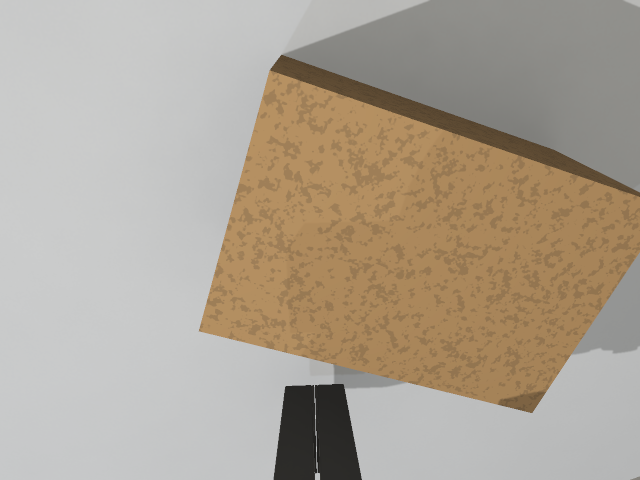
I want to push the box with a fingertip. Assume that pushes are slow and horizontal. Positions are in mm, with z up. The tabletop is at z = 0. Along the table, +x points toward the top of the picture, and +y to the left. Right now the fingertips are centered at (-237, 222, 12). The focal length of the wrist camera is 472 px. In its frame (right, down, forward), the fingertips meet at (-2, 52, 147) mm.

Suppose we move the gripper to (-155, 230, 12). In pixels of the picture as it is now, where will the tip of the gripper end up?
(280, 144)

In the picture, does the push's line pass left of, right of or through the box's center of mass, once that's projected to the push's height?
Left of it

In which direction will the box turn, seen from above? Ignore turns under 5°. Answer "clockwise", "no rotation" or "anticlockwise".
clockwise

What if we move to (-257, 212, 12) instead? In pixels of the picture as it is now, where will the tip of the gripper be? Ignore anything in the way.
(343, 450)

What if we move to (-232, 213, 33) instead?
(349, 448)
